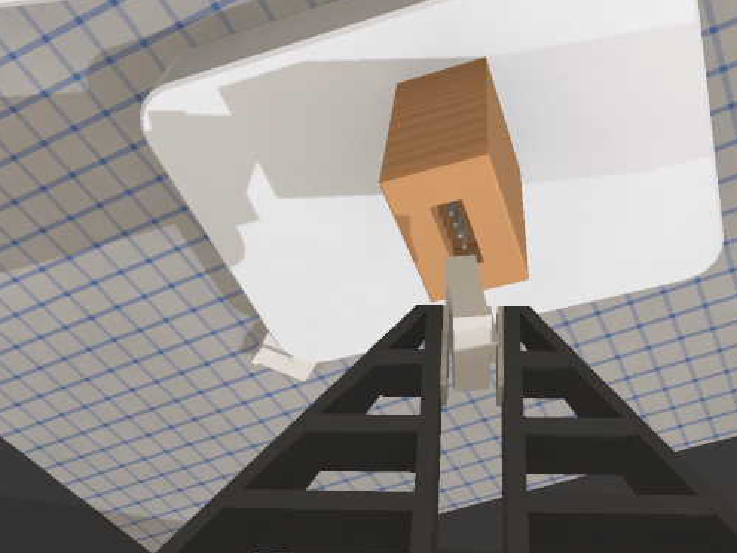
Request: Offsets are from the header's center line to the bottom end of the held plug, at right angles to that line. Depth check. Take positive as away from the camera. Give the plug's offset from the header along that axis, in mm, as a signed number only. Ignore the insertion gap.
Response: +1.9
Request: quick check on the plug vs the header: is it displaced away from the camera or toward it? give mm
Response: away from the camera, 1.9 mm
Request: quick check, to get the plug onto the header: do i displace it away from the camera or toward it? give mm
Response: toward the camera, 1.9 mm
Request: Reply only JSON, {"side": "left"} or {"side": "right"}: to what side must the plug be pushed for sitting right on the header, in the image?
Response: {"side": "left"}
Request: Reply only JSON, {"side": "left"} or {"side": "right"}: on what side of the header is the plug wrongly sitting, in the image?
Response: {"side": "right"}
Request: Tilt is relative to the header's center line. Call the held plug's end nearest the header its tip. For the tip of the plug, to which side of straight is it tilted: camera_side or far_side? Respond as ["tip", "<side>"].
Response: ["tip", "far_side"]
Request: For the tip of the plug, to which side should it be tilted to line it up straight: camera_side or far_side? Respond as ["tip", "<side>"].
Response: ["tip", "camera_side"]
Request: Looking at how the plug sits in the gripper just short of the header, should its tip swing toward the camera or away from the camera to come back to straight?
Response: Its tip should swing 3° toward the camera.
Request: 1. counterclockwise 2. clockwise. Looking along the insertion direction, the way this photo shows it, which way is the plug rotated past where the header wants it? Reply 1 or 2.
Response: 2
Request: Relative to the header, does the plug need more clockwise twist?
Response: No.
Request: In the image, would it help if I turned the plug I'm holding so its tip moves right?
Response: Yes
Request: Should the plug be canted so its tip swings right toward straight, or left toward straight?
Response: Right
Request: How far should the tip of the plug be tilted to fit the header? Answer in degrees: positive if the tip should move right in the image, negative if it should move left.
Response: +7°
